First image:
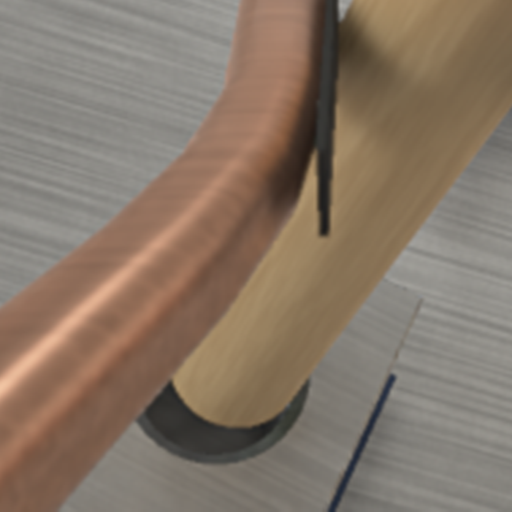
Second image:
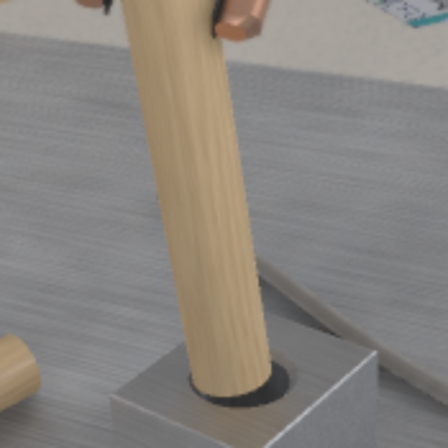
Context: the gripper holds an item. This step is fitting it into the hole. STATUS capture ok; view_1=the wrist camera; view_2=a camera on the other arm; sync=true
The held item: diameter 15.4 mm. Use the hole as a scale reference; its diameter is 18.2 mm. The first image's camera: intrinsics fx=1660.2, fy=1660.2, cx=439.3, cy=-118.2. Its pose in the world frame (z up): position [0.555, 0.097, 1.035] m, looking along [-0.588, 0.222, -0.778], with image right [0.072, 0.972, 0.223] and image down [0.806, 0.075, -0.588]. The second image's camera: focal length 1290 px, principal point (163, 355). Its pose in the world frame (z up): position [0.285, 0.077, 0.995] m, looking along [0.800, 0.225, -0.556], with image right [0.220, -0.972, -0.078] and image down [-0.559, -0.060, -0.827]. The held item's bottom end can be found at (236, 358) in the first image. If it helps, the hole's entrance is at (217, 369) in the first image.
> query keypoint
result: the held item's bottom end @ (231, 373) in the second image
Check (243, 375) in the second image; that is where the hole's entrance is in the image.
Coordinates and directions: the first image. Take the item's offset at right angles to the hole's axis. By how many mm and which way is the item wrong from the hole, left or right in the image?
2 mm right

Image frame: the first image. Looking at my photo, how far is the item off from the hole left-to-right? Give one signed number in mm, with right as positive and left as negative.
+2 mm

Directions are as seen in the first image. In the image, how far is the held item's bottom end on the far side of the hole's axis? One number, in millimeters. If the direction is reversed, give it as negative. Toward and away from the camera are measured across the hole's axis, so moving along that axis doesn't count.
+1

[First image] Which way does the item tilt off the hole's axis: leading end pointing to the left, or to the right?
left

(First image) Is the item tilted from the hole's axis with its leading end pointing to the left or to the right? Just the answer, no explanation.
left
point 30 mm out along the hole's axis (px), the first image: (253, 260)
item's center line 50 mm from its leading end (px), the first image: (359, 165)
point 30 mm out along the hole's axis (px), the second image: (236, 240)
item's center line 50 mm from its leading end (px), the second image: (191, 135)
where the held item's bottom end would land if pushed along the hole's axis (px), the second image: (232, 377)
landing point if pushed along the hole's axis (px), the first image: (235, 361)

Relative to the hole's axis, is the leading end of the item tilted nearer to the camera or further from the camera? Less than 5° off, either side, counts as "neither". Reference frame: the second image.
neither

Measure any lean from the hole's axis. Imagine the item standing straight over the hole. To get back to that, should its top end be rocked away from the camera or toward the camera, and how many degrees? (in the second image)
Toward the camera, 1.8 degrees.
